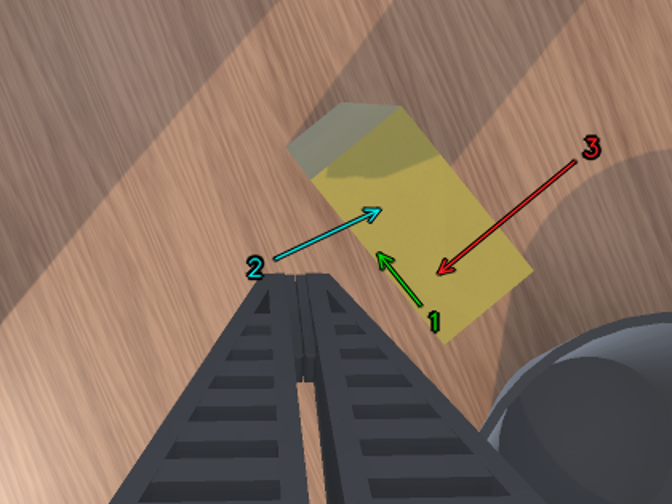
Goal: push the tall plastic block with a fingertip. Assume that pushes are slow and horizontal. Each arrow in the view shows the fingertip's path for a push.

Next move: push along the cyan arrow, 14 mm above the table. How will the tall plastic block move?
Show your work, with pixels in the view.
The push goes from [275, 259] to [378, 210].
In the view, it goes mostly right.
The center of mass is at [380, 194]. Projected to the push's height, it's at [359, 179].
The push's line passes below the center of mass.
Pushing right, below the center of mass, turns it counterclockwise.
Answer: It slides, and turns counterclockwise by about 40° (seen from above).
